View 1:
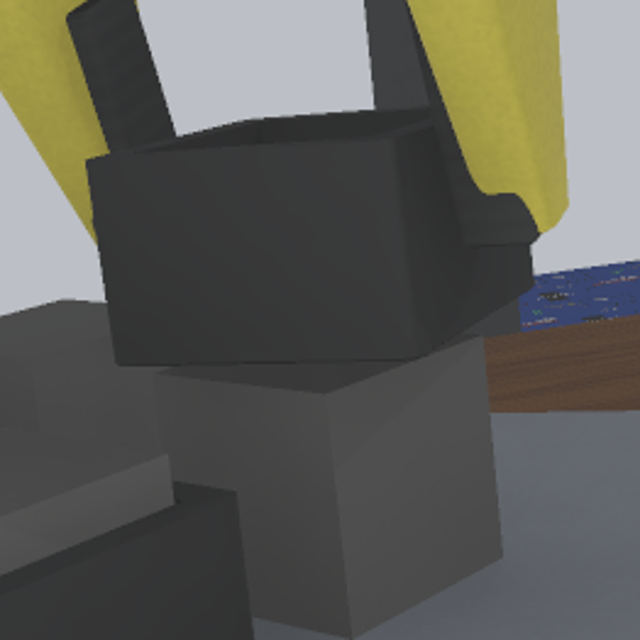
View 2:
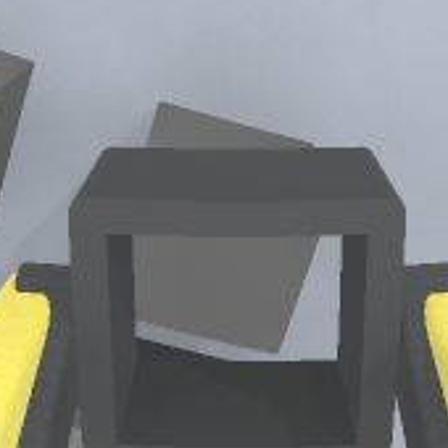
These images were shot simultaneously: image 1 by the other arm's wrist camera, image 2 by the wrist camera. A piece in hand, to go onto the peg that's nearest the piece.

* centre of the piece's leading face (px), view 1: (335, 324)
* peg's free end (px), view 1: (319, 353)
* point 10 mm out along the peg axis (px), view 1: (309, 259)
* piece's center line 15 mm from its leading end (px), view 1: (316, 178)
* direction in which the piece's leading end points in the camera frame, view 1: [0.11, 0.98, 0.16]
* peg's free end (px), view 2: (214, 254)
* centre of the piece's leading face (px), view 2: (237, 273)
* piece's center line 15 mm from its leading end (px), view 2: (237, 327)
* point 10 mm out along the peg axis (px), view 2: (214, 286)
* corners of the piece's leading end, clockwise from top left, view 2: (99, 145), (374, 145), (365, 381), (109, 381)
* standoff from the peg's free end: 3.4 mm
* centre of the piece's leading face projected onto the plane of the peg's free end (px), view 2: (236, 263)
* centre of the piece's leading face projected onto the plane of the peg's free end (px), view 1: (338, 357)
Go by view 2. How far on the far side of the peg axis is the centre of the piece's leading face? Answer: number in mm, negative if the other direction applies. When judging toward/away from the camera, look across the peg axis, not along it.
1.3
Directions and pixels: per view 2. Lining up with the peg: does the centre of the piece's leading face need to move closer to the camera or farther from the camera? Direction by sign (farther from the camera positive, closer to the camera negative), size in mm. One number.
-1.3
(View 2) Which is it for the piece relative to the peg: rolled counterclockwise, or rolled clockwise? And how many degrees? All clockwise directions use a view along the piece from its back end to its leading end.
16° counterclockwise
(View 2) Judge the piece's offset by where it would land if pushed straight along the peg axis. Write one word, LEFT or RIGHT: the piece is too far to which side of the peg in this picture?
RIGHT
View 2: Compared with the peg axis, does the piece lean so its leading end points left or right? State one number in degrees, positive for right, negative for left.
1
